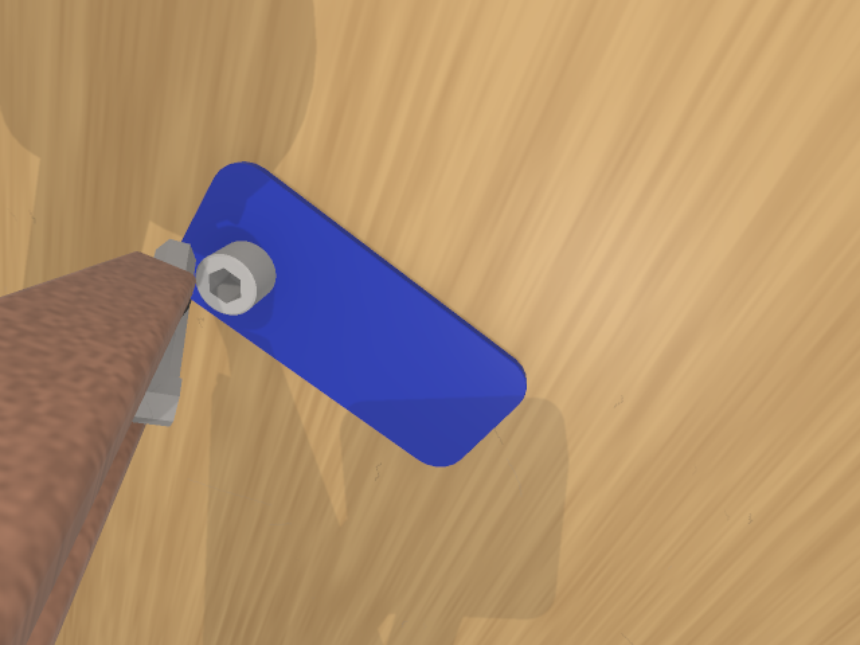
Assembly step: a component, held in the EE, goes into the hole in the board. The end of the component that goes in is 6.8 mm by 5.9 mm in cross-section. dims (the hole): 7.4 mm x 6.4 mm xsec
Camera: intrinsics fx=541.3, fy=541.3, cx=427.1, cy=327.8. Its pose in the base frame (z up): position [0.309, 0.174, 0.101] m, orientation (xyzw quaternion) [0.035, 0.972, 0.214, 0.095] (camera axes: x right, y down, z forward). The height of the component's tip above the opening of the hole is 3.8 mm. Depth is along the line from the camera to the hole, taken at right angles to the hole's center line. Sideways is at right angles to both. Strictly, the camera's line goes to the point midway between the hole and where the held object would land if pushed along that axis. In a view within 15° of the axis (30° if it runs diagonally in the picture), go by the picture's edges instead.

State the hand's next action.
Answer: Tilt the component's back end 24 degrees toward the top of the picture and 14 degrees to the far side, pivoting on its leading end. Turn it 9 degrees clockwise, as seen from its back end. Shift the component 9.3 mm toward the bottom of the picture and 1.7 mm to the near side. Then slide it straight in.

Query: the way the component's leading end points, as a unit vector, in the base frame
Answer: [0.37, -0.28, -0.88]

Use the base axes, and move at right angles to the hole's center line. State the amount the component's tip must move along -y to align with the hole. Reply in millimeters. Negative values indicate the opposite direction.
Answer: -7.9

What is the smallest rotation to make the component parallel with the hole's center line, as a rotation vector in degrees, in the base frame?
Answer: [17, 22, 0]

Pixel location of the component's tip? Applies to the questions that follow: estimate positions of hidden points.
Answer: [176, 253]

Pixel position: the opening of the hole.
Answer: [224, 285]

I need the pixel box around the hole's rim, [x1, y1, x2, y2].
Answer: [208, 268, 240, 302]

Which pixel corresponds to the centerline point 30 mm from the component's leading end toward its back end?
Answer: [154, 365]

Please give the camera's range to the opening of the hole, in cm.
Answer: 11.1 cm

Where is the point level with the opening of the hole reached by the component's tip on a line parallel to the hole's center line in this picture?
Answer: [188, 247]
